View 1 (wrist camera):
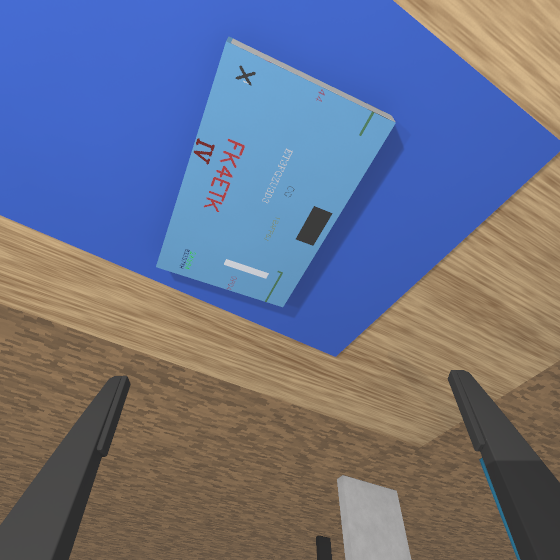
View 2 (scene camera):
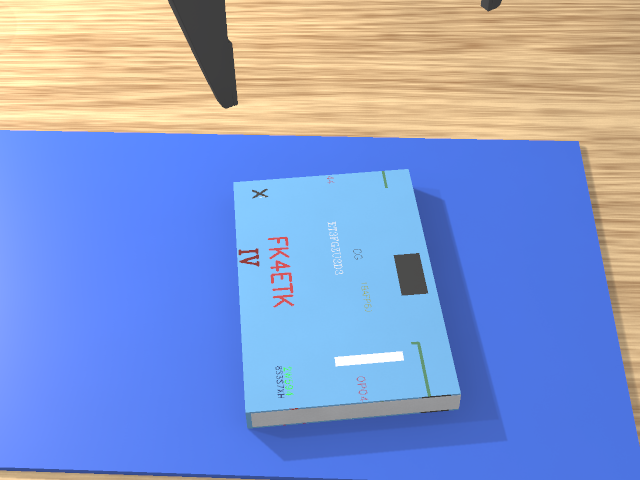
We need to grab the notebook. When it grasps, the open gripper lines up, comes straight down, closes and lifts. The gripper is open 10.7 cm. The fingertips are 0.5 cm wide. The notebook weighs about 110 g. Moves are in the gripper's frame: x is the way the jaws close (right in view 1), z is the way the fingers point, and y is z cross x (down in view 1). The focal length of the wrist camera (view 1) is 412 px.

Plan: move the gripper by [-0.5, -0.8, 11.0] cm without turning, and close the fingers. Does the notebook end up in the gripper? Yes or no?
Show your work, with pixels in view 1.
Open fingertips: [174, 198] and [376, 193]
Their height above the table: 1.7 cm
Way in: clear.
Between the pads: nothing. They close 0.5 cm short of it.
Answer: No
